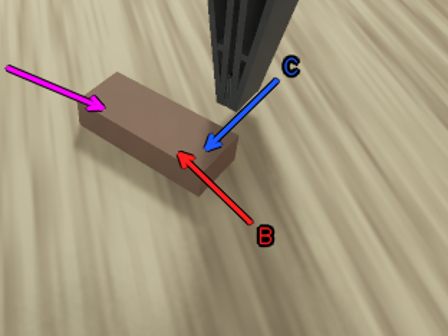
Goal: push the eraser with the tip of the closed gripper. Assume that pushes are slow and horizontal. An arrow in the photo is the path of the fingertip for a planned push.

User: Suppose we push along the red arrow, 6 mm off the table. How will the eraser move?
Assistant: It slides along with almost no turn.
